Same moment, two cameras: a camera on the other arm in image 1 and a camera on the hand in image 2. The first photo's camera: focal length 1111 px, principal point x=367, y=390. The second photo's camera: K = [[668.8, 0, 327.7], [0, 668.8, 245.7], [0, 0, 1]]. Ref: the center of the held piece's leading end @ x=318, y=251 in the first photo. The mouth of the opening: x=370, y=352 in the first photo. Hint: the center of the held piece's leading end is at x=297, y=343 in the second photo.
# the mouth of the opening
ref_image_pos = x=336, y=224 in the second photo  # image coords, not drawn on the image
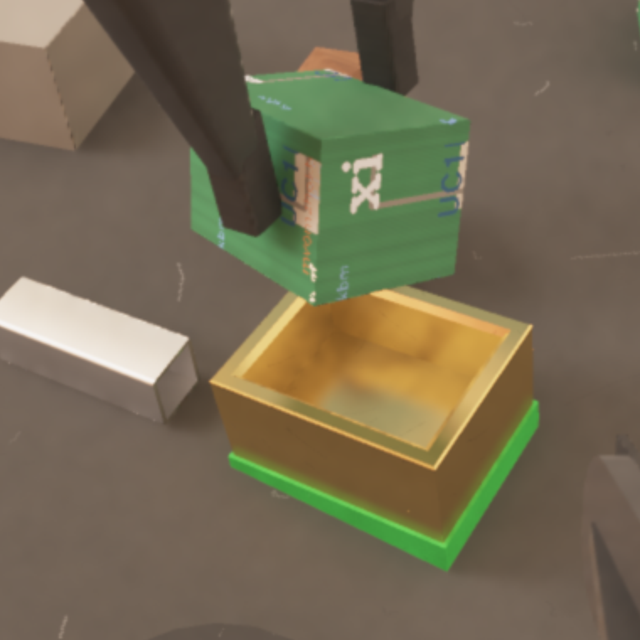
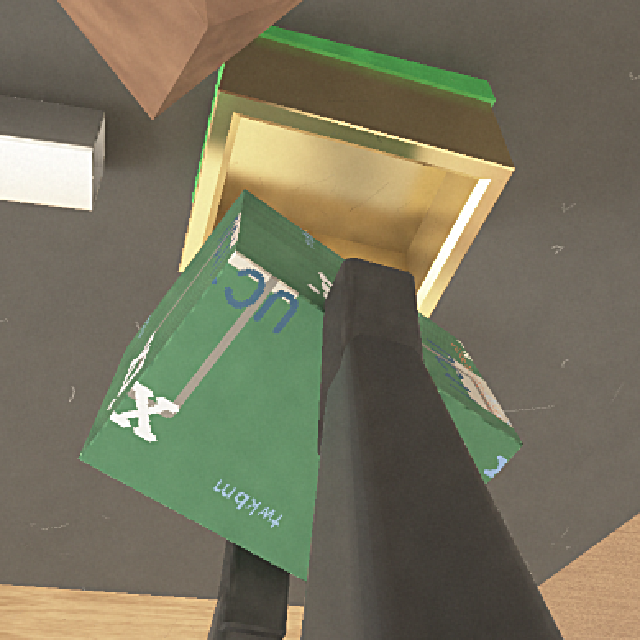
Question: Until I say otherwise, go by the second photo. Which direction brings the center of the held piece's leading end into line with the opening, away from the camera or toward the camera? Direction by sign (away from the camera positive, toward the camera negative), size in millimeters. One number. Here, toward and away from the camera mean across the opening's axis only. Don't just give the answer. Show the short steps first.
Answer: The second photo: leading end at x=297, y=343, opening at x=336, y=224
The first photo: leading end at x=318, y=251, opening at x=370, y=352
Let g be the gap along the axis, d the offset away from the second photo's camera, and s the offset to the right in the second photo
s ≈ -8.1 mm
In the second photo it looks 23.8 mm out along the axis: 0.62 g + 0.78 d + 0.03 s = 23.8
In the first photo it looks 26.0 mm out along the axis: 0.7 g - 0.66 d - 0.27 s = 26.0
Solving: g = 36.1 mm, d = 2.2 mm
Final answer: -2.2
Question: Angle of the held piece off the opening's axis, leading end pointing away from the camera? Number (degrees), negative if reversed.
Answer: 22
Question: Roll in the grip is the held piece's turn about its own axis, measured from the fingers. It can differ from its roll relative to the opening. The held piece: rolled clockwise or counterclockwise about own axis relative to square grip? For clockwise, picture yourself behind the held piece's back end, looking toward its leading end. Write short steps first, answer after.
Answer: Across its leading end, its midline runs from x=184, y=269 to x=399, y=409
Square in the fingers, that would run from x=164, y=309 to x=421, y=374
So it's rolled about 20° clockwise
Final answer: Clockwise
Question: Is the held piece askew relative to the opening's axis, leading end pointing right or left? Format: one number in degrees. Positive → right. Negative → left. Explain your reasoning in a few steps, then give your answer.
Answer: Leading end at x=297, y=343
30 mm back along its center line: x=305, y=427
If it were straight, that would be at x=290, y=478
The difference has a component of 14.3 px right
At about 6.12 px/mm, that's 14.3 / 6.12 = 2.3 mm
Its back end leans asin(2.3 / 30) = 4° that way, so its leading end points left
Final answer: -4
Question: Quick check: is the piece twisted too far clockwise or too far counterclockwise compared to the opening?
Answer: clockwise
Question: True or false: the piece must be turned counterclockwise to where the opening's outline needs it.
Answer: True
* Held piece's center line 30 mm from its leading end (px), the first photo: x=324, y=128
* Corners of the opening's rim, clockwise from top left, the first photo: x=324, y=274, x=502, y=332, x=425, y=443, x=239, y=372
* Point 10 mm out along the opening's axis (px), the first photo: x=366, y=325
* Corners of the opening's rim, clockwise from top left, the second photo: x=239, y=120, x=480, y=184, x=413, y=307, x=204, y=261
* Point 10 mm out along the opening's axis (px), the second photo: x=336, y=251
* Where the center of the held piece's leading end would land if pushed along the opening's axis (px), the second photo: x=302, y=231
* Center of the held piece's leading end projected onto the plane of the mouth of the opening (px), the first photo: x=339, y=355
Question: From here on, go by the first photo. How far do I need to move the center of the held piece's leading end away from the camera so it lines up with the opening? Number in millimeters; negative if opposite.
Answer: -1.2
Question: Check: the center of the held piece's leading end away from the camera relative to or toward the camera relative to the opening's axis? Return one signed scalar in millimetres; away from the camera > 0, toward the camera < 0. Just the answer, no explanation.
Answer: 1.2
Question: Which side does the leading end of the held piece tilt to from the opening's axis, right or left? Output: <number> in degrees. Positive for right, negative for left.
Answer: -13
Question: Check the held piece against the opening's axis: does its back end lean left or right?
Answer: Right
